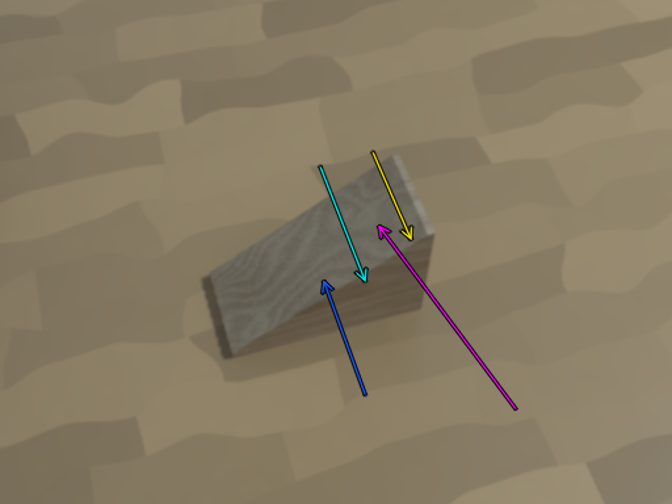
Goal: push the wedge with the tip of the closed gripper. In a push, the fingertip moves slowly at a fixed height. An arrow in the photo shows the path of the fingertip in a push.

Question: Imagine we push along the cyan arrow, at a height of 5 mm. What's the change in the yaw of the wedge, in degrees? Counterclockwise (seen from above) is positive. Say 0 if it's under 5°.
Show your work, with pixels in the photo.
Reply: The push goes from (320, 166) to (364, 280).
In the photo, it goes mostly down.
The center of mass is at (342, 261). Projected to the push's height, it's at (341, 277).
The push's line passes right of the center of mass.
Pushing down, right of the center of mass, turns it clockwise.
Answer: -40
